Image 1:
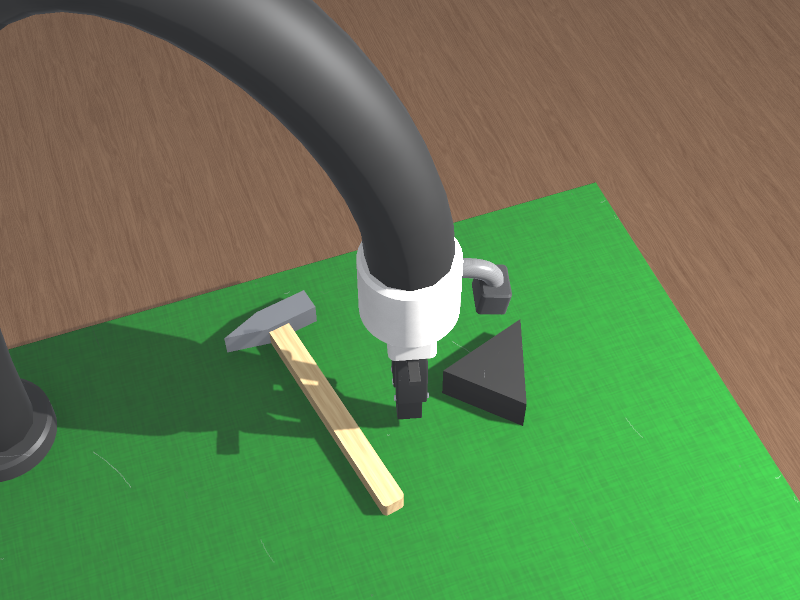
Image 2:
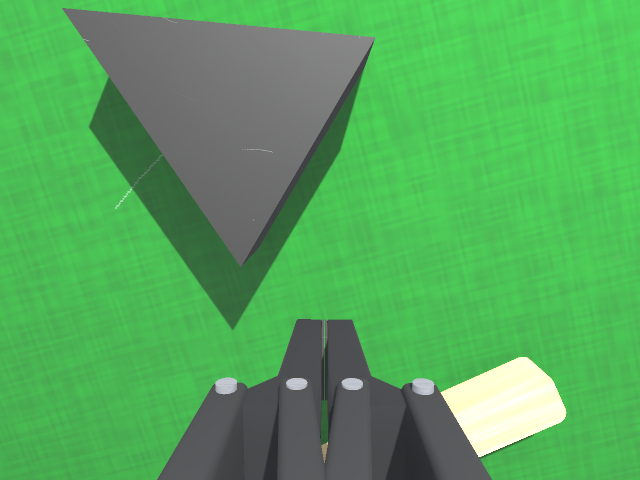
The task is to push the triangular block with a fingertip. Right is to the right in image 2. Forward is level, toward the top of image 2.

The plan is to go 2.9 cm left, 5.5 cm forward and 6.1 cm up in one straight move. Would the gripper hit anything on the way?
No.
